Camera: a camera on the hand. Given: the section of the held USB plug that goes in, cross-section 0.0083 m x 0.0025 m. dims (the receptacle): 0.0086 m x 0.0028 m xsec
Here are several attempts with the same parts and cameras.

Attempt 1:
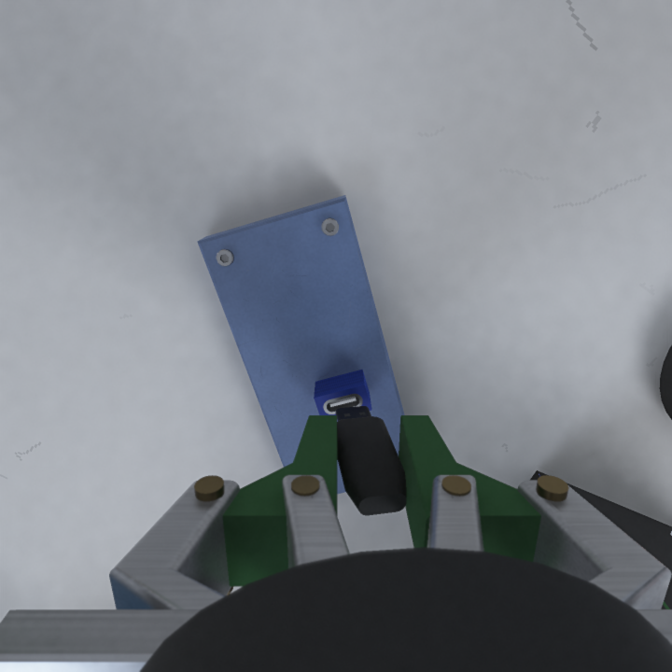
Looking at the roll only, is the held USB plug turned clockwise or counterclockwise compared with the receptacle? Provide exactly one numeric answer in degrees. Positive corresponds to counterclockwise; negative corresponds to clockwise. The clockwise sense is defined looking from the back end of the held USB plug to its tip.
-16.0

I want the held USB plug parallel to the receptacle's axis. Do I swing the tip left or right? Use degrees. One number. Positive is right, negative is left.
9.0

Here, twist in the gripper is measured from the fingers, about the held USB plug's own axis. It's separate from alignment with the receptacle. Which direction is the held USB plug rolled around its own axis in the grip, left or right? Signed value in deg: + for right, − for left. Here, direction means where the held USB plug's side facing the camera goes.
0.6

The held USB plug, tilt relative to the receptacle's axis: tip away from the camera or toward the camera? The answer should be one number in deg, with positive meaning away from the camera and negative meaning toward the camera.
-7.6

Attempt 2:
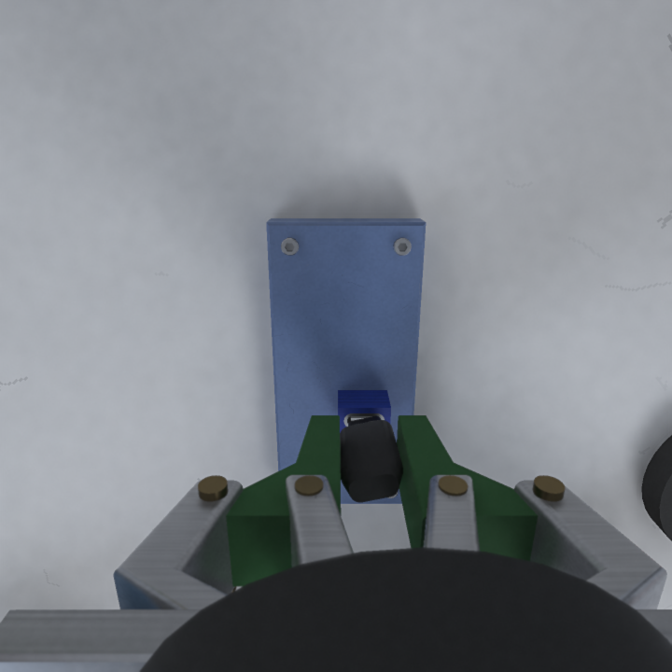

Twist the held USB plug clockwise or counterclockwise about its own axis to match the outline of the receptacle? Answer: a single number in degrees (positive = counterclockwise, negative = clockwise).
-12.3

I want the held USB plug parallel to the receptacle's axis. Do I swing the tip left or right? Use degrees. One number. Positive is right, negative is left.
0.7

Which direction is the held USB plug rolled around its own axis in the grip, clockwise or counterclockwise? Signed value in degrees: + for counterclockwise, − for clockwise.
12.3

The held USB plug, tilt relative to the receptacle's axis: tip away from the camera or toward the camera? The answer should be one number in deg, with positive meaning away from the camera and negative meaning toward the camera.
6.9

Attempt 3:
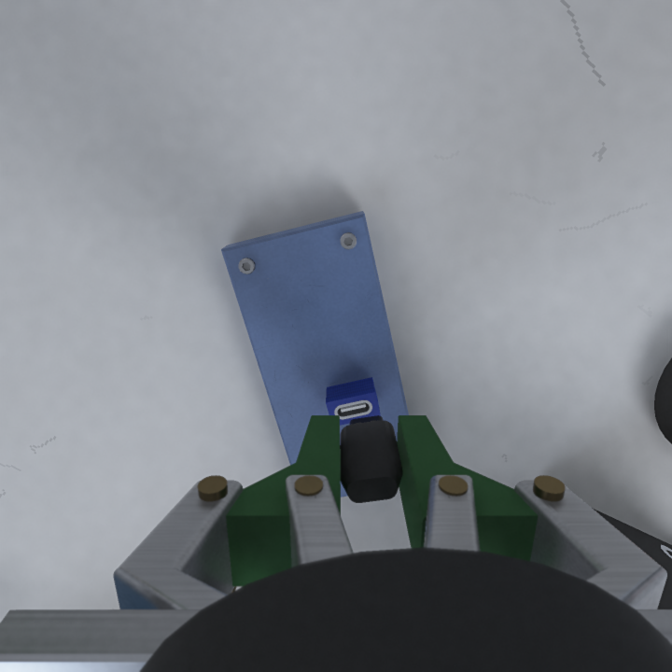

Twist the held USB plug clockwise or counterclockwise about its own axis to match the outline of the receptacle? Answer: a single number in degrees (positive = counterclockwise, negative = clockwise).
4.2

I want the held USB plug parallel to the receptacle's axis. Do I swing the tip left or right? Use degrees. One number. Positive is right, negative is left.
-0.7

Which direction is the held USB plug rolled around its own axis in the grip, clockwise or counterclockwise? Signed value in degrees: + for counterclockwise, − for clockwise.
9.5

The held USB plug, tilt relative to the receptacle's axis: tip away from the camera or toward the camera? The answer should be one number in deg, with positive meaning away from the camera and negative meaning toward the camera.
4.9

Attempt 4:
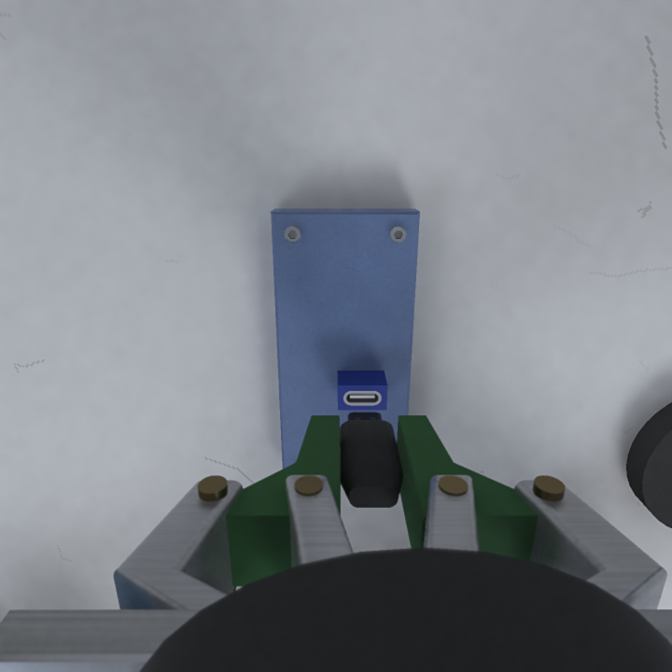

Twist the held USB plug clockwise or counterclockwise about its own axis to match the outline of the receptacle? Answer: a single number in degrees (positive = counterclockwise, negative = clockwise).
0.0

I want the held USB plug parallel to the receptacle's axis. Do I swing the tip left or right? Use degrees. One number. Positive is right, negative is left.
0.0

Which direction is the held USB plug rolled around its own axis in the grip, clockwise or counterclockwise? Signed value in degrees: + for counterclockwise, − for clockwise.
0.0

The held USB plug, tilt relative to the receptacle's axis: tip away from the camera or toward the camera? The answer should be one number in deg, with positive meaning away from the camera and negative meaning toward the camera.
0.0

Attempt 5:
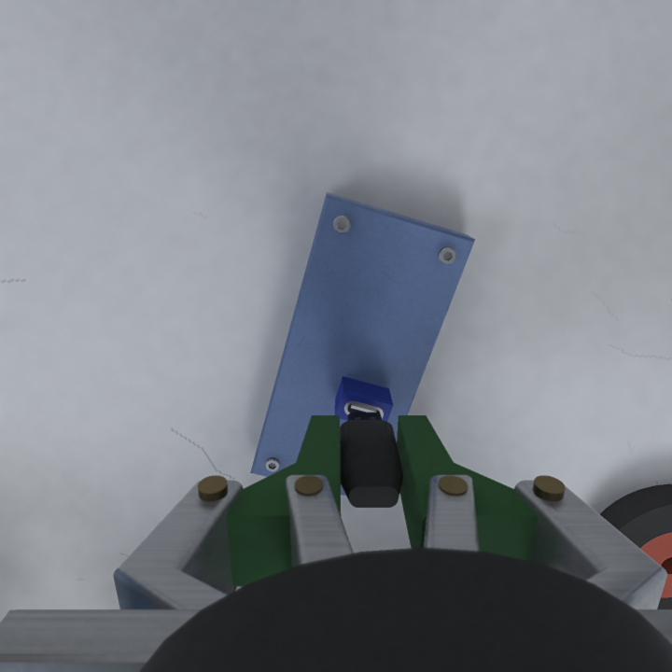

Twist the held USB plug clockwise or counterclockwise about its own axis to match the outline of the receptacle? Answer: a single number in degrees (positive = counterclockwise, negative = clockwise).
-16.2

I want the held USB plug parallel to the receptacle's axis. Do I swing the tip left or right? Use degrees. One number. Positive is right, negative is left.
0.1

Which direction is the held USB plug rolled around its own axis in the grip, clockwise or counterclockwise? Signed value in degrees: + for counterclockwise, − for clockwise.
0.0

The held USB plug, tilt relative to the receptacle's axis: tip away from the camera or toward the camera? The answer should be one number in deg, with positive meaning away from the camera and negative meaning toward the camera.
0.0

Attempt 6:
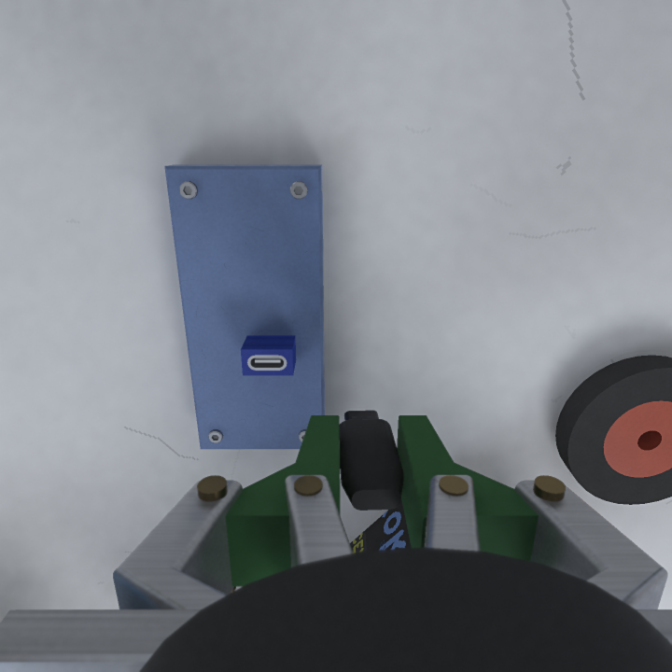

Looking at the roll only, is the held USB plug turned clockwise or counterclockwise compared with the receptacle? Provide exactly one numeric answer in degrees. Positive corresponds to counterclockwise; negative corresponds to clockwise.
0.0

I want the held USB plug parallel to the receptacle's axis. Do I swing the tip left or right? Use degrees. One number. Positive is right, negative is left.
2.7

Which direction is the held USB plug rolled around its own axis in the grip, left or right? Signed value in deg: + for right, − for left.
0.0

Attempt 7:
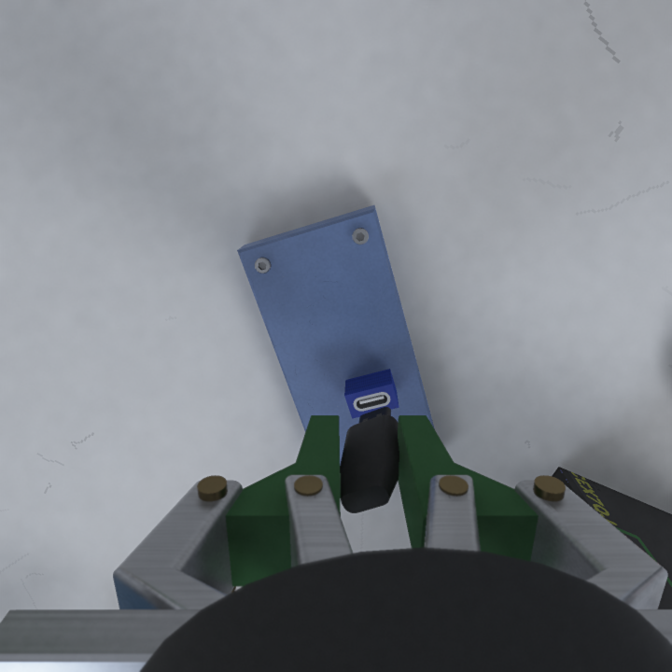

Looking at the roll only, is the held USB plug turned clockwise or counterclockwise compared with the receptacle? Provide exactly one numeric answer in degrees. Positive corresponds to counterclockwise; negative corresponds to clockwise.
9.5

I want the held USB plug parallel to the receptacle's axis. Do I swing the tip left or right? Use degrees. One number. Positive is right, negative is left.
-5.1

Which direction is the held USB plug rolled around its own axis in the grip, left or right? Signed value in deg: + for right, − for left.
-26.7

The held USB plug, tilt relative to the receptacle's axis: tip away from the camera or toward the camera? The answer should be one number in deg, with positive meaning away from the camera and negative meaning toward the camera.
-1.2
